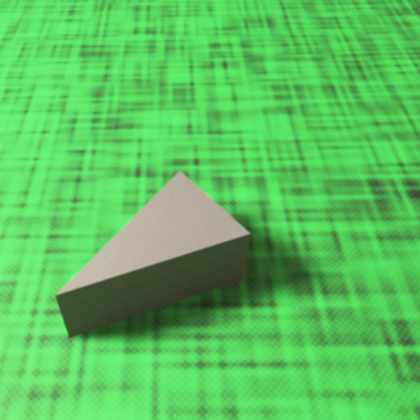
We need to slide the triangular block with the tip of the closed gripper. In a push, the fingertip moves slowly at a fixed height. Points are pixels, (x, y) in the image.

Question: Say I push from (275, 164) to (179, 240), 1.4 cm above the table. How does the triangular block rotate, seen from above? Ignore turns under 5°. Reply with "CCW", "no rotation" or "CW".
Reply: no rotation
